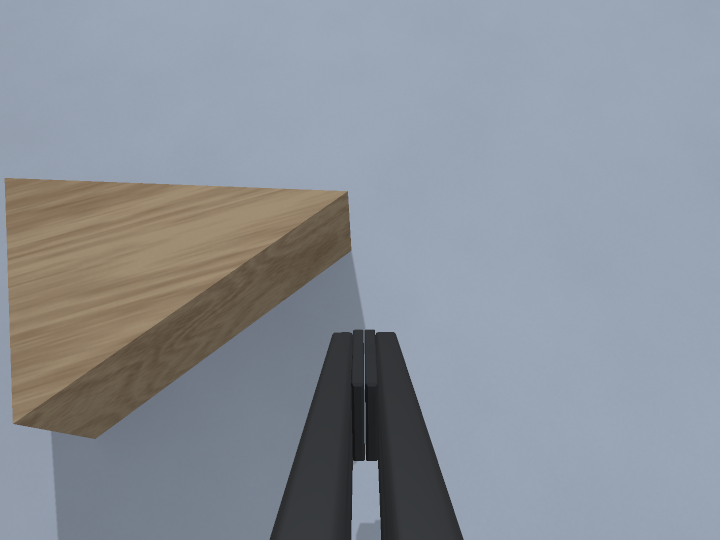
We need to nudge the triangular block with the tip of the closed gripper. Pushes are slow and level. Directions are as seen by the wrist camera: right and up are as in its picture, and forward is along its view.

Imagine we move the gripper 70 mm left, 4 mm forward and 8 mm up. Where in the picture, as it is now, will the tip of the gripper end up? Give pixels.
(73, 326)

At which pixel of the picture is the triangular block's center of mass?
(155, 280)

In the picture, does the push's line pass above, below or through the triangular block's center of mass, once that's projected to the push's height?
Below it

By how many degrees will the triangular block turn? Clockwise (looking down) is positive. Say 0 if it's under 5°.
29
